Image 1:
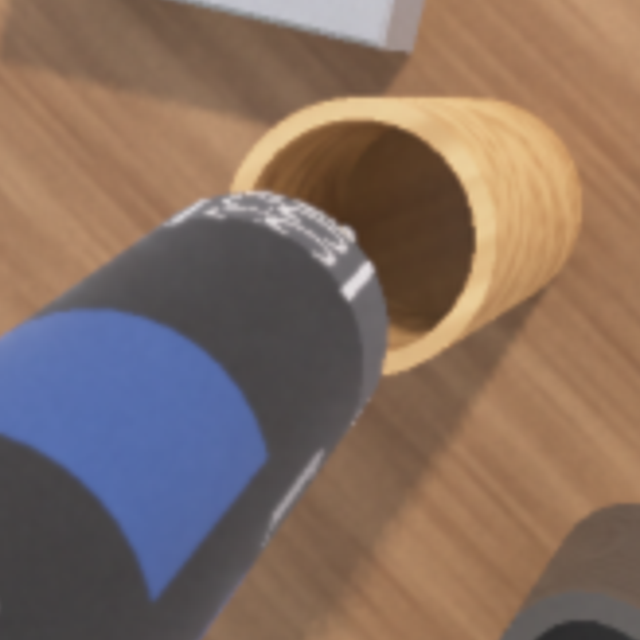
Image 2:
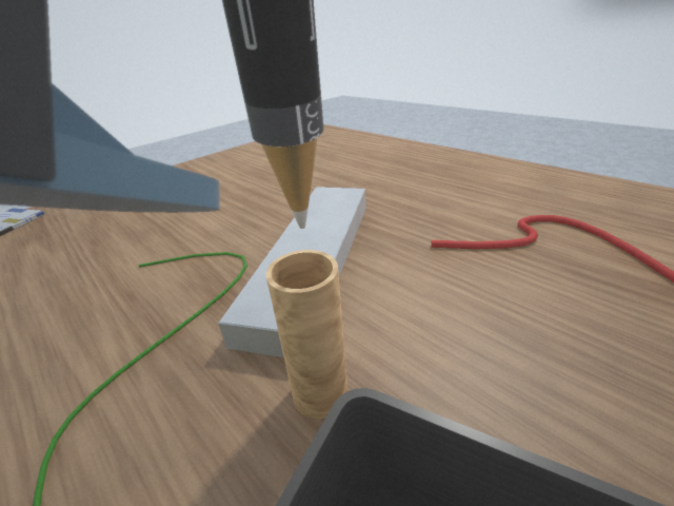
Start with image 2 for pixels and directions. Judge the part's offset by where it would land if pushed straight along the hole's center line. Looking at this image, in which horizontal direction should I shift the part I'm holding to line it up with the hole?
To the left.
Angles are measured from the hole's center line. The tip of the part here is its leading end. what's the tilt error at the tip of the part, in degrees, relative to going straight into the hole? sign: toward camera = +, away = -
-7.9°
